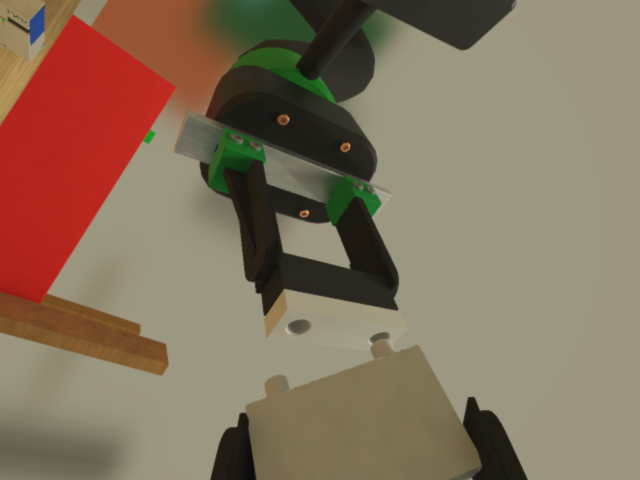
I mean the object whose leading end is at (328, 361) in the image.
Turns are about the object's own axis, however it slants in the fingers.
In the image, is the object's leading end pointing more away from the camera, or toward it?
away

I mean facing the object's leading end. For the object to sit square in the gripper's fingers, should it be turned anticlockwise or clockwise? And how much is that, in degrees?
2° clockwise
